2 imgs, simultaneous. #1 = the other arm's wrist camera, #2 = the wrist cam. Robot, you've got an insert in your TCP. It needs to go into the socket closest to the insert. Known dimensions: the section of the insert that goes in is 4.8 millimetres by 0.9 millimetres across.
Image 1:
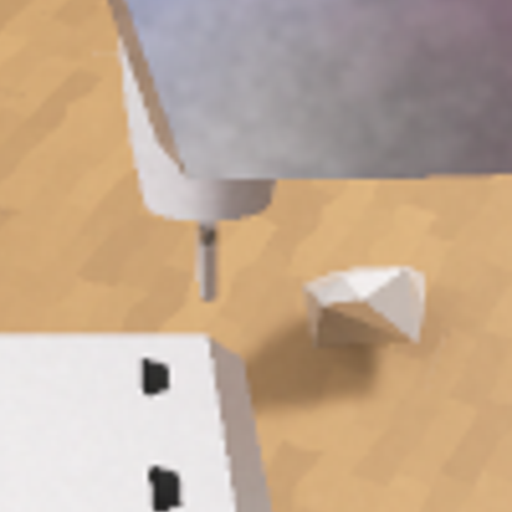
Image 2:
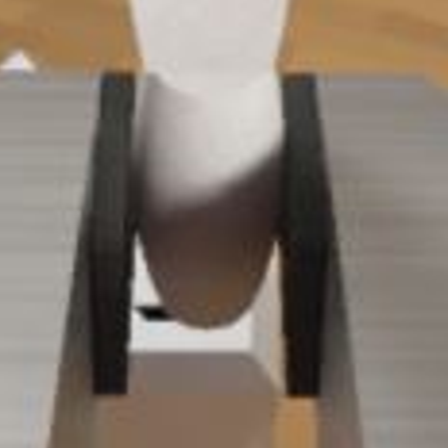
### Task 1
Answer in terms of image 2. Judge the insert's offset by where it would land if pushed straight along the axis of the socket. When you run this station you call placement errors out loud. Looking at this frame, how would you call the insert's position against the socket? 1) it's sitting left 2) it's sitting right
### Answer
2

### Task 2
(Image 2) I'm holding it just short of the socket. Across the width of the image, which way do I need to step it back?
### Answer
To the left.

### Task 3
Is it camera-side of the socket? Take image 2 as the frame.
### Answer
Yes.

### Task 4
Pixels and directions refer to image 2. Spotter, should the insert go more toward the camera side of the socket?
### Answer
No

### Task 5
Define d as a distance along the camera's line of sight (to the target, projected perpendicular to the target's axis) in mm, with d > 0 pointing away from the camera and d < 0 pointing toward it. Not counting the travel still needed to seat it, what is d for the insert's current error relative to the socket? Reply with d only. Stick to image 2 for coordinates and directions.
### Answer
-3.0
